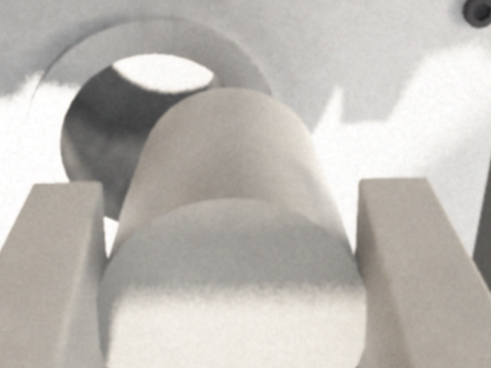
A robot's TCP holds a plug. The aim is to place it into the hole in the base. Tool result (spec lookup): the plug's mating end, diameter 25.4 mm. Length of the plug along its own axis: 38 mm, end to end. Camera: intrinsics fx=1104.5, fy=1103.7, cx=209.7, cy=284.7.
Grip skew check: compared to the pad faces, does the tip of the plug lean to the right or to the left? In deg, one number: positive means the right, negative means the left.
0
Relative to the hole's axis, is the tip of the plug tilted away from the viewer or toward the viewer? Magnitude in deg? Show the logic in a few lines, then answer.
Tip at (229, 173)
30 mm back along its center line: (231, 283)
If it were straight, that would be at (263, 294)
The difference has a component of 16.5 px toward the viewer
At about 8.04 px/mm, that's 16.5 / 8.04 = 2.1 mm
Its back end leans asin(2.1 / 30) = 4° that way, so its tip points away from the viewer
Answer: away, 4°
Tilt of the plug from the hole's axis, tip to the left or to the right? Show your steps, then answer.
Tip at (229, 173)
30 mm back along its center line: (231, 283)
If it were straight, that would be at (263, 294)
The difference has a component of 29.5 px to the left
At about 9.51 px/mm, that's 29.5 / 9.51 = 3.1 mm
Its back end leans asin(3.1 / 30) = 6° that way, so its tip points to the right
Answer: right
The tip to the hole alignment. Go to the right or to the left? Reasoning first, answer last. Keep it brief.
Tip at (229, 173), hole at (154, 145)
Gap along the axis ≈ 11.6 mm
Pushed straight in, it lands at (219, 137)
Its miss has a component of 65.9 px to the right
Scale that way ≈ 7.28 px/mm
Offset = 65.9 / 7.28 = 9.1 mm
Answer: left
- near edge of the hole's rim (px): (133, 57)
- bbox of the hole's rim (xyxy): [59, 55, 247, 228]
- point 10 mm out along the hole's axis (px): (158, 176)
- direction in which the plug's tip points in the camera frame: [0.01, -0.47, 0.88]
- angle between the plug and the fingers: 0°
